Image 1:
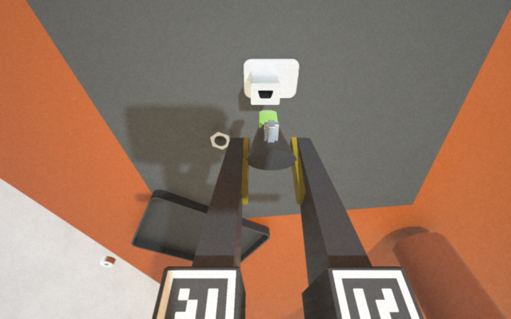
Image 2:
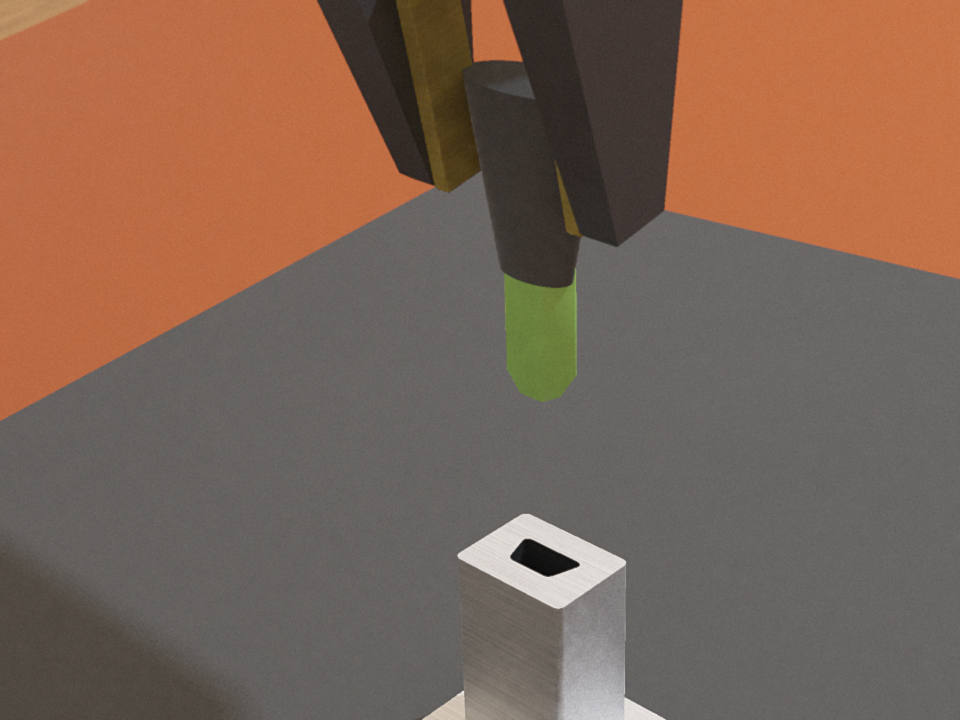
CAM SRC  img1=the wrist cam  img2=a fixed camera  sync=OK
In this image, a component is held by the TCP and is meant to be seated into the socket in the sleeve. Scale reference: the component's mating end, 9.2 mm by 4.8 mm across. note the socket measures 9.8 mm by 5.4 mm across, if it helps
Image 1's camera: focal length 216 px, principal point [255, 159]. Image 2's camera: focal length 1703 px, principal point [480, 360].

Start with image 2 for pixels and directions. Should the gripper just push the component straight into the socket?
Yes. It's lined up and straight, so slide it straight in.
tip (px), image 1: [267, 112]
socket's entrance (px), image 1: [265, 94]
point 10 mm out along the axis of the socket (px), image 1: [266, 101]
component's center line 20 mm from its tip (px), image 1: [268, 132]
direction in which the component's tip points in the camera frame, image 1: [0.00, -0.63, 0.77]
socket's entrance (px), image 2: [541, 559]
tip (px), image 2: [538, 393]
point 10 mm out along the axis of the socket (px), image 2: [540, 495]
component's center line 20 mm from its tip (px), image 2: [535, 247]
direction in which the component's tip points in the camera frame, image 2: [0.03, 0.88, 0.47]
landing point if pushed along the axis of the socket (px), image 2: [541, 559]
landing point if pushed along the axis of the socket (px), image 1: [265, 94]
